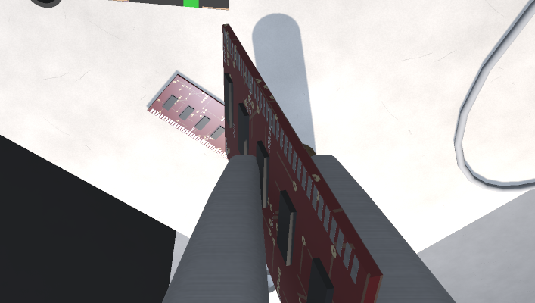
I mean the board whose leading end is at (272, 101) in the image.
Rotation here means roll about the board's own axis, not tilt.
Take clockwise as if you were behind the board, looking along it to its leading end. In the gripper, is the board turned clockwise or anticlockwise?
Clockwise
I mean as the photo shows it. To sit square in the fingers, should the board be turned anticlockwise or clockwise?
Clockwise
